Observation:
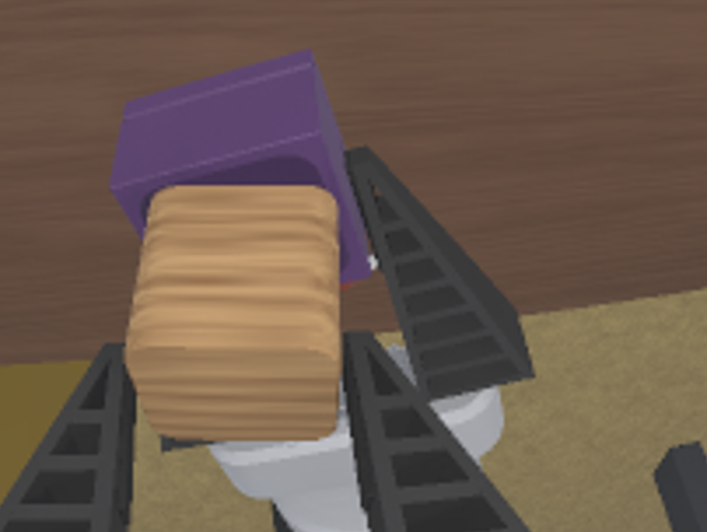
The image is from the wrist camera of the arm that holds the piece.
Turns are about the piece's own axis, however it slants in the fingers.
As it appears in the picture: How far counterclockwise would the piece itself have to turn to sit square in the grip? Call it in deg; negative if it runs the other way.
-3

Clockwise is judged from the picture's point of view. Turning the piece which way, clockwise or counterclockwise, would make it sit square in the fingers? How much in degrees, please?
Clockwise, 3°
